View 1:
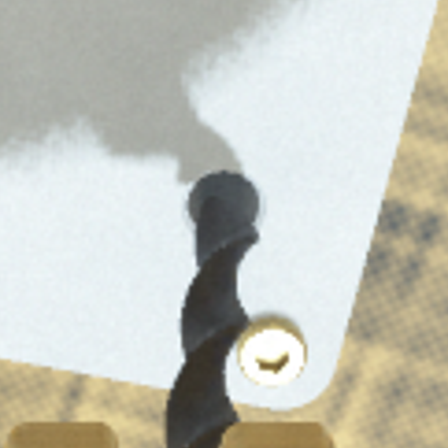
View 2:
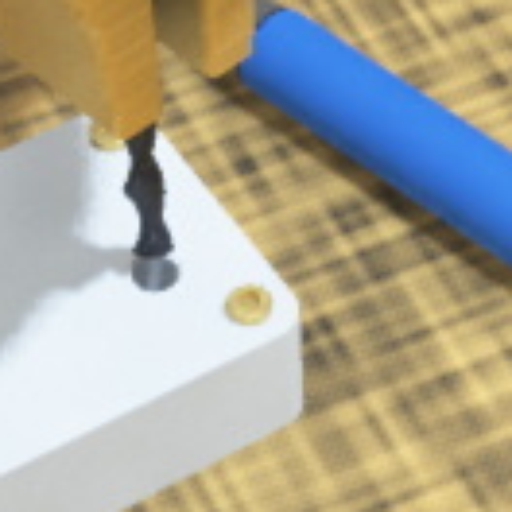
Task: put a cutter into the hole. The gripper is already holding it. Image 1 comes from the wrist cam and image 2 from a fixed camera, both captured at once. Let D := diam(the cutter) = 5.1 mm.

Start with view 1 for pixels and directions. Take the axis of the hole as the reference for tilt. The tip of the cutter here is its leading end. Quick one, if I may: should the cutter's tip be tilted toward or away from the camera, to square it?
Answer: Away
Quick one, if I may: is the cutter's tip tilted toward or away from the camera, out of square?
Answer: Toward
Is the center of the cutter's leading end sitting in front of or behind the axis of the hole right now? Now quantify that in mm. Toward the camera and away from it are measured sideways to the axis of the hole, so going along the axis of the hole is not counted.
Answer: in front, 0.4 mm
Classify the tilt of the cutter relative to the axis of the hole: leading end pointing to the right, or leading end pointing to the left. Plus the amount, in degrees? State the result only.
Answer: right, 5 degrees
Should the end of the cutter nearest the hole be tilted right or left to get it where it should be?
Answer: left
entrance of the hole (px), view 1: [223, 207]
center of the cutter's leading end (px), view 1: [229, 218]
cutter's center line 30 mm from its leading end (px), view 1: [200, 432]
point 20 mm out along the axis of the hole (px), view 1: [229, 321]
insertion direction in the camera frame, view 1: [0.00, -0.47, 0.88]
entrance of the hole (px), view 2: [155, 271]
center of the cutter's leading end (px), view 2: [153, 250]
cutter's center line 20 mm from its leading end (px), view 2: [138, 152]
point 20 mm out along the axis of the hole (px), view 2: [143, 160]
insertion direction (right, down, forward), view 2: [0.00, 0.69, 0.72]
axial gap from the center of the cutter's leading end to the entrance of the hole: 3.2 mm
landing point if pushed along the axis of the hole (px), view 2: [154, 267]
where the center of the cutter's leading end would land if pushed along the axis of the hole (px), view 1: [228, 201]
